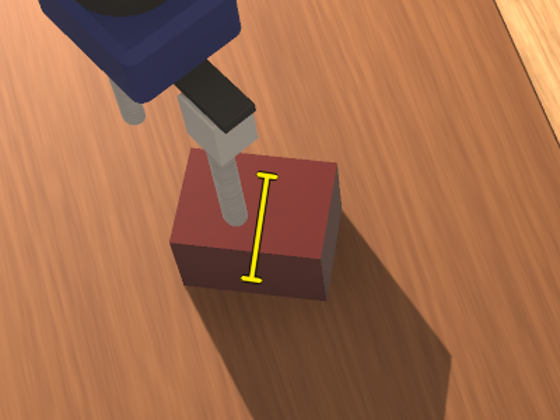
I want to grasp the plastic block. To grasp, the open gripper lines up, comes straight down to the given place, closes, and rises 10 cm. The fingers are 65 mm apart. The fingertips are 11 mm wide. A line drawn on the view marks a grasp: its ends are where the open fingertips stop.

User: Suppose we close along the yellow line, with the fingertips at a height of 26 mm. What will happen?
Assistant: It's held firmly, and lifts cleanly.
